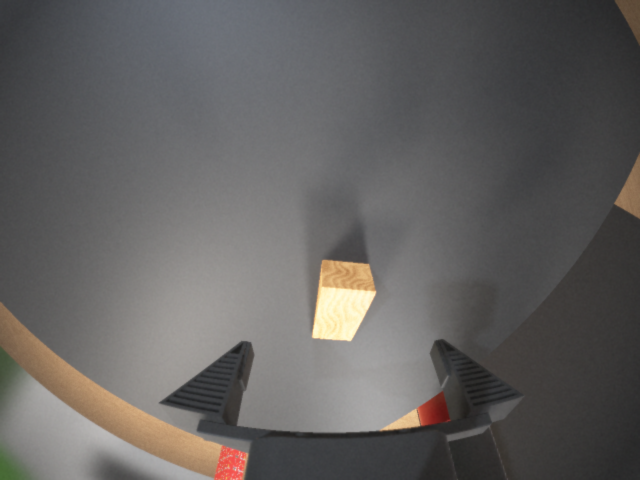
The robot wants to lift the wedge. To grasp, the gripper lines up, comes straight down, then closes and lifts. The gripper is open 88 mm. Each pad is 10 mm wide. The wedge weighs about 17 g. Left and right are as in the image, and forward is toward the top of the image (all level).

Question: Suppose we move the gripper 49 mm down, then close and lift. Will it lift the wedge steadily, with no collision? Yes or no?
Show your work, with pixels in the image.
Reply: Open fingertips: [269, 287] and [409, 288]
Their height above the table: 4 mm
Way in: clear.
The fingers overlap it by 19 mm from their tips.
Width at the pads: 28 mm
Once gripped, the pads press on it about 5° from head-on.
Weight: about 17 g
Center of mass: [340, 302], 7 mm horizontally from the middle of where it's gripped
The pads can hold that.
Answer: Yes
